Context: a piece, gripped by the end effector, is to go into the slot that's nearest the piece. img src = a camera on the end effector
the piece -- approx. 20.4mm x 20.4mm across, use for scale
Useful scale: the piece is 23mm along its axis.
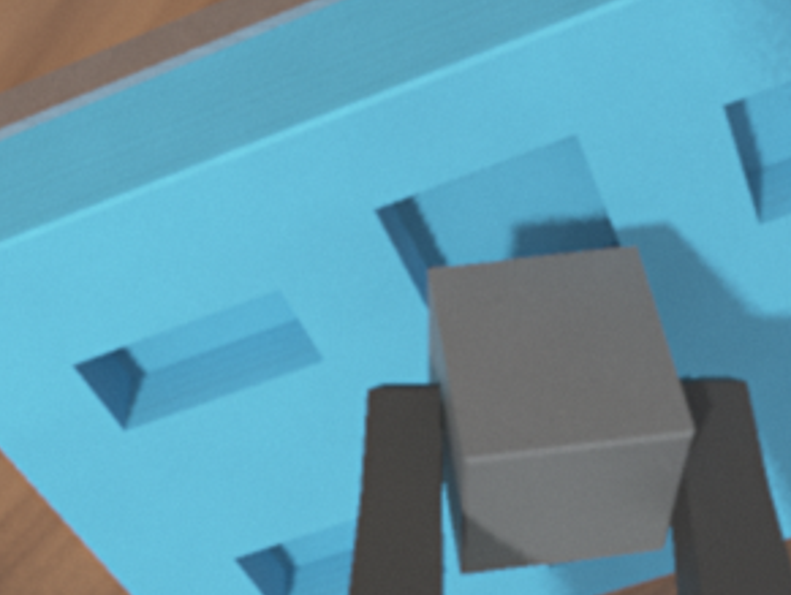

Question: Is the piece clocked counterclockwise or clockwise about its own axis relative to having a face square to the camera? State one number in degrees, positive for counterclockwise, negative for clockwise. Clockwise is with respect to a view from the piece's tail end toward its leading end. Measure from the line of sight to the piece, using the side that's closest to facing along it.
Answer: -11
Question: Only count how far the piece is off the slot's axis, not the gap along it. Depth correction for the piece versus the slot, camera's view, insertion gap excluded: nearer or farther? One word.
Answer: nearer
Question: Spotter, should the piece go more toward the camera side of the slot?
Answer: Yes
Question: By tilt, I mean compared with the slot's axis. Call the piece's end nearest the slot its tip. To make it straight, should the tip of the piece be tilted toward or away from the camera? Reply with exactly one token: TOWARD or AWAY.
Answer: AWAY
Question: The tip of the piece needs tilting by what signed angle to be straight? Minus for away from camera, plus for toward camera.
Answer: -11°
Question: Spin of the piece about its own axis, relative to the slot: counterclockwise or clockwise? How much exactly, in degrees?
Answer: 21° clockwise
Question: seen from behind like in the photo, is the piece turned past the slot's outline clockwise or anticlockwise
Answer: clockwise
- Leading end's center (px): (526, 321)
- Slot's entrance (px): (510, 250)
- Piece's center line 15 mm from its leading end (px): (555, 441)
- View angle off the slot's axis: 38°
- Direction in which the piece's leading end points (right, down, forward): [-0.14, -0.78, 0.60]
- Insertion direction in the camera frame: [-0.07, -0.67, 0.74]
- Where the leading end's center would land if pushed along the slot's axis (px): (515, 261)
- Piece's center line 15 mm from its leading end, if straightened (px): (545, 423)
